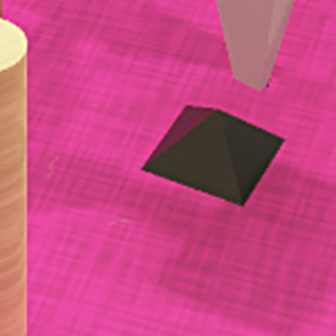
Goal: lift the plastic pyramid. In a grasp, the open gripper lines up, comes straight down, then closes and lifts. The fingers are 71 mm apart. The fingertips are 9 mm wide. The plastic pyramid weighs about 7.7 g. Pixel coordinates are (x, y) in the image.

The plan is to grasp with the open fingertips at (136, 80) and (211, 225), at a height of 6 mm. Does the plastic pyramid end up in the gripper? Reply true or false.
false
